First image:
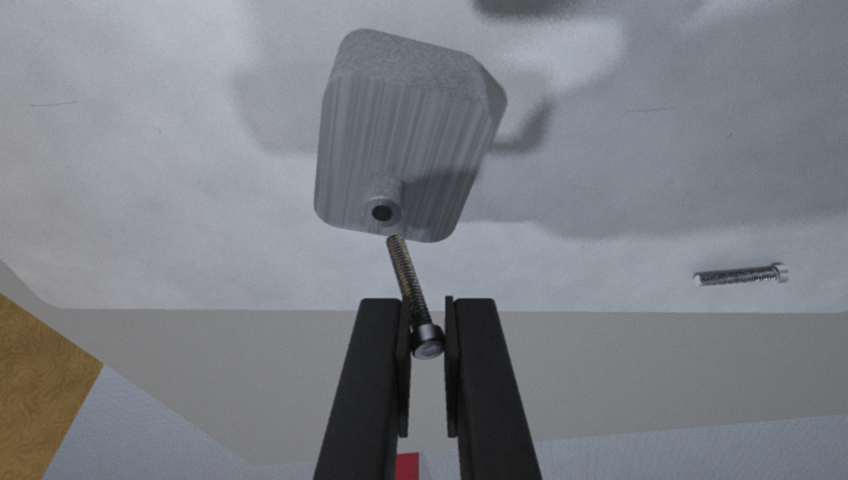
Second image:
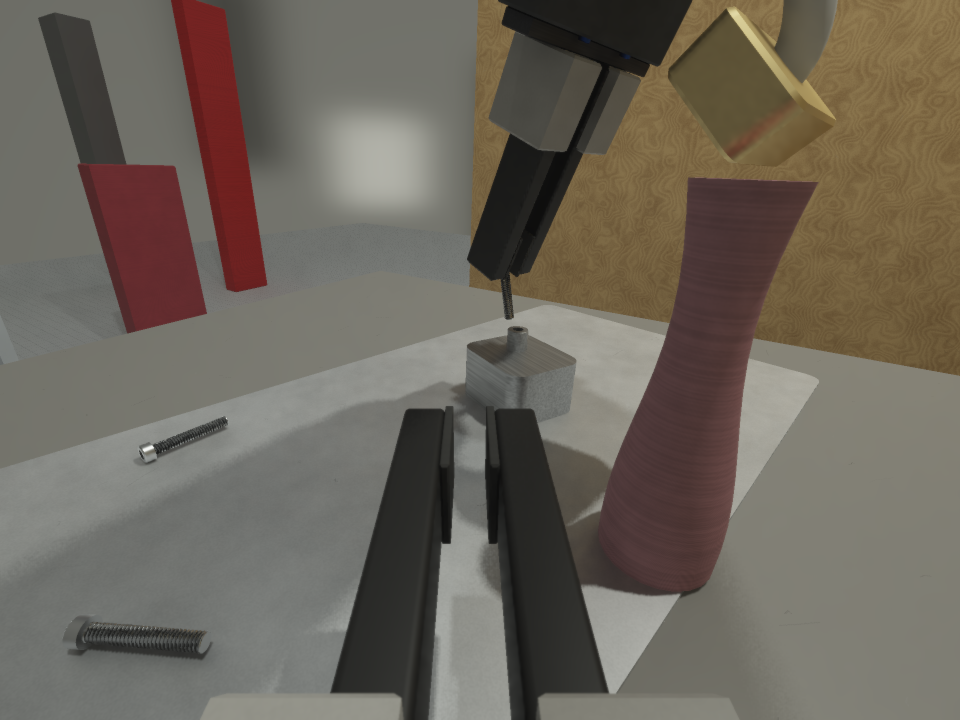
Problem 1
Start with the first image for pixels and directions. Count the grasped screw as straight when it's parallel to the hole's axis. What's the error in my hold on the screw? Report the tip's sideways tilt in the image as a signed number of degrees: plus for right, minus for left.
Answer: -15.1°
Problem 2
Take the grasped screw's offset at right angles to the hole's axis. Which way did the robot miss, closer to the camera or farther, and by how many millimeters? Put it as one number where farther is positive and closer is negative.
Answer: +4.0 mm
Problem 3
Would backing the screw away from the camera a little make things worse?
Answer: Yes
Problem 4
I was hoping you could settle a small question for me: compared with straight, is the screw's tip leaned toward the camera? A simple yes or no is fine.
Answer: No
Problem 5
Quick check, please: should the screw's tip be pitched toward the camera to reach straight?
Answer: Yes
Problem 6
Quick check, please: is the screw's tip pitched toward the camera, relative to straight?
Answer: No
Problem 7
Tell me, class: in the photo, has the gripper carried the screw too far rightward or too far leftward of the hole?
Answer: It has carried it too far rightward.
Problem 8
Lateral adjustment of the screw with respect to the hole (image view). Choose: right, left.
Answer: Left
